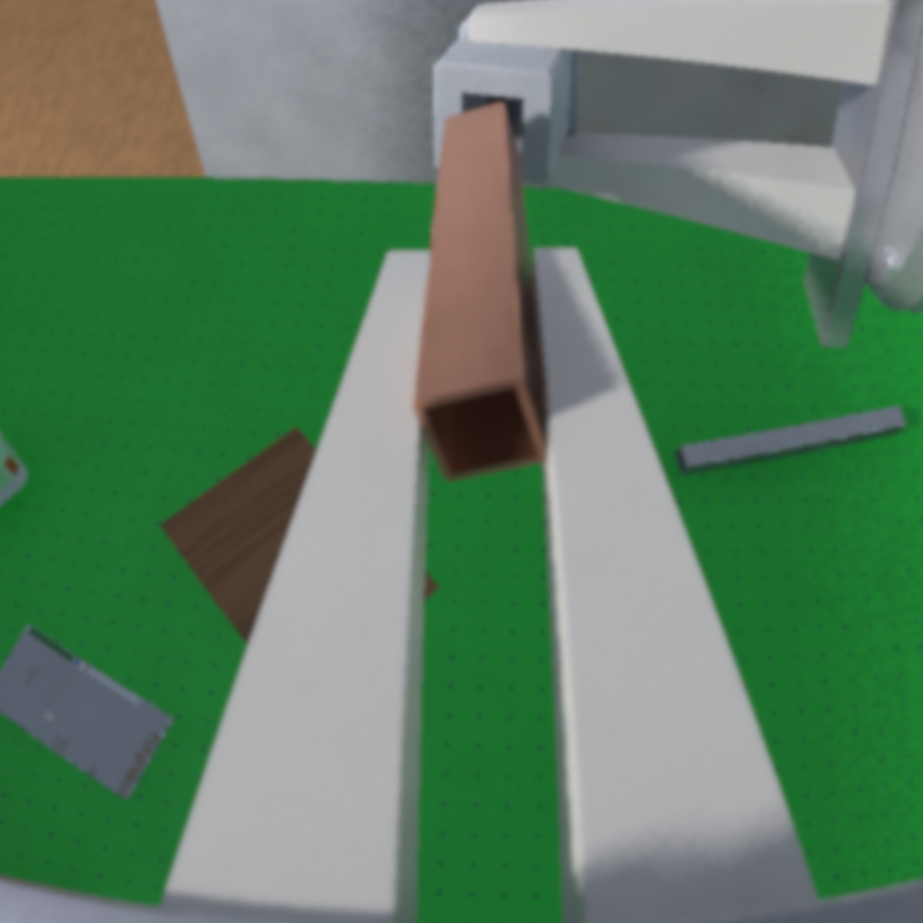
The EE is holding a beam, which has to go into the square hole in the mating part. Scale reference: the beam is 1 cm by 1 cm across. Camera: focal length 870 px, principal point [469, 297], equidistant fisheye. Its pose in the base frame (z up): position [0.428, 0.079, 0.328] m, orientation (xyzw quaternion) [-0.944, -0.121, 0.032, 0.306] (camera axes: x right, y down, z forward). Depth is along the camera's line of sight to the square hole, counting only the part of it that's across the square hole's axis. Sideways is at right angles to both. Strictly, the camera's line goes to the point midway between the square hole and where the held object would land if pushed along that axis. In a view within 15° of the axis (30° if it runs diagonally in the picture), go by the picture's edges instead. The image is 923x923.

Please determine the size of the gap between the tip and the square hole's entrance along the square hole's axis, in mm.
6
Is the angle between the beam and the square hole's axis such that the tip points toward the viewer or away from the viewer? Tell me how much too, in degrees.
9° away
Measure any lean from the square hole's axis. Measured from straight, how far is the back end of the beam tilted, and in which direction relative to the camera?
9°, toward the camera
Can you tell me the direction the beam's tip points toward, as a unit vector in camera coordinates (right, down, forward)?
[0.01, -0.53, 0.85]
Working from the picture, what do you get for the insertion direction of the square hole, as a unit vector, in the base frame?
[0.02, 0.95, -0.32]
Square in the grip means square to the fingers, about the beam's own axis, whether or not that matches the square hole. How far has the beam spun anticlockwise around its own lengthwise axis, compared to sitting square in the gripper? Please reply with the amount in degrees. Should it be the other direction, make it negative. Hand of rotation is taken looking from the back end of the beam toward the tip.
16
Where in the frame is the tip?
[482, 138]
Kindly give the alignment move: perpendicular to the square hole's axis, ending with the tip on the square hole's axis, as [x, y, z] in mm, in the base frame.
[0.2, 0.0, 0.0]
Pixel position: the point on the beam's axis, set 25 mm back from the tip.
[482, 205]
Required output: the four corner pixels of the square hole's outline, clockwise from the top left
[461, 92], [524, 98], [522, 156], [461, 149]
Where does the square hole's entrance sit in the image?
[491, 124]
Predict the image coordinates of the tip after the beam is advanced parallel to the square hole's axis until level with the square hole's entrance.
[490, 124]
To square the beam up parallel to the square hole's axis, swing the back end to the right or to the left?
Left
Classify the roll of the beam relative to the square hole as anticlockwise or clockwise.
Anticlockwise
